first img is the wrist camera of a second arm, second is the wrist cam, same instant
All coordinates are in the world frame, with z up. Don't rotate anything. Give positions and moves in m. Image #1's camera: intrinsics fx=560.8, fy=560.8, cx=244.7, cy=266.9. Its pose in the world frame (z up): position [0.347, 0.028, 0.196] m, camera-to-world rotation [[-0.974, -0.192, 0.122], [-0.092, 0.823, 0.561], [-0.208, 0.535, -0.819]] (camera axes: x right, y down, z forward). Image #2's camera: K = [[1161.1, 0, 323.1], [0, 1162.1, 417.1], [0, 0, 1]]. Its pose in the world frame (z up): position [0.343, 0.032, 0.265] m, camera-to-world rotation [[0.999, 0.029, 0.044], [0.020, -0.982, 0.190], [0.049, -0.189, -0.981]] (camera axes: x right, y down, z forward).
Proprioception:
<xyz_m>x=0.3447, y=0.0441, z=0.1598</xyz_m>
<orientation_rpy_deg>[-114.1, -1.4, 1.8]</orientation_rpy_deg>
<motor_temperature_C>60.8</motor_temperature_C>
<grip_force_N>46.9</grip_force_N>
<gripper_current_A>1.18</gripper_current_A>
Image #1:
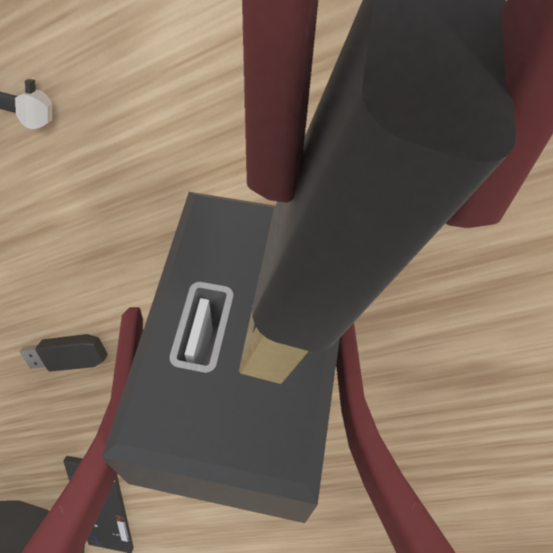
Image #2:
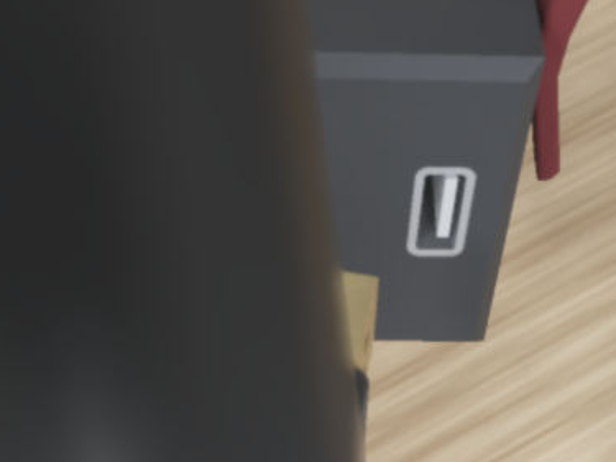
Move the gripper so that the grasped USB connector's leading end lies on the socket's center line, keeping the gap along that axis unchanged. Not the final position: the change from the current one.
x=0.0116, y=-0.0039, z=-0.0082
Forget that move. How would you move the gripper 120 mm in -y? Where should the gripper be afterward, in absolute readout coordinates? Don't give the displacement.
x=0.3447, y=-0.0759, z=0.1598
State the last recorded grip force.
46.9 N
